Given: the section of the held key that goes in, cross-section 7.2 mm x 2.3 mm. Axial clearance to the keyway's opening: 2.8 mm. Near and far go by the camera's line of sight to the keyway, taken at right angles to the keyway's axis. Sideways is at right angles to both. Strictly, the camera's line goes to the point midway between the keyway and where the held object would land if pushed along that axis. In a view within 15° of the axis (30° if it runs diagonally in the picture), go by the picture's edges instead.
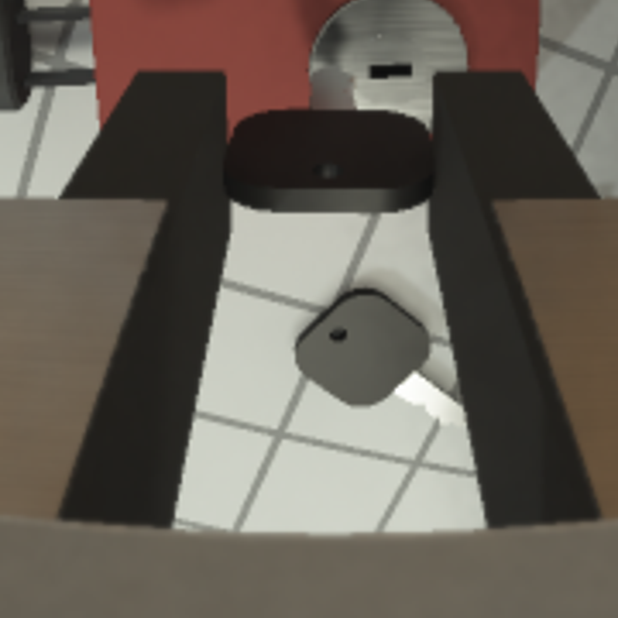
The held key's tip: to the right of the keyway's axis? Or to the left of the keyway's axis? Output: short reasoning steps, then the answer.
Leading end at [335, 72], keyway at [390, 71]
Gap along the axis ≈ 2.8 mm
Pushed straight in, it lands at [333, 67]
Its miss has a component of 49.6 px to the left
Scale that way ≈ 5.77 px/mm
Offset = 49.6 / 5.77 = 8.6 mm
Answer: Left

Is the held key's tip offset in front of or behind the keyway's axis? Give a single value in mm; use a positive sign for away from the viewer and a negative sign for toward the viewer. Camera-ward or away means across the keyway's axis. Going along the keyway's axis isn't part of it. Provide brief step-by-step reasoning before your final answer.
Leading end at [335, 72], keyway at [390, 71]
Gap along the axis ≈ 2.8 mm
Pushed straight in, it lands at [333, 67]
Its miss has a component of 28.4 px toward the viewer
Scale that way ≈ 5.49 px/mm
Offset = 28.4 / 5.49 = 5.2 mm
Answer: -5.2

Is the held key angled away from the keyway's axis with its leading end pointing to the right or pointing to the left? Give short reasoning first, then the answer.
Leading end at [335, 72]
30 mm back along its center line: [330, 140]
If it were straight, that would be at [359, 133]
The difference has a component of 28.4 px to the left
At about 7.21 px/mm, that's 28.4 / 7.21 = 3.9 mm
Its back end leans asin(3.9 / 30) = 7° that way, so its leading end points to the right
Answer: Right

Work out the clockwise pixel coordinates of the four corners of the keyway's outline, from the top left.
[369, 64], [411, 63], [411, 77], [369, 78]

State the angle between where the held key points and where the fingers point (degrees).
2°

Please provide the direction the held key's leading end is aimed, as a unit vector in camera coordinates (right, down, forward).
[0.03, -0.34, 0.94]

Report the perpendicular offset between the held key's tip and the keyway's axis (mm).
10.0 mm
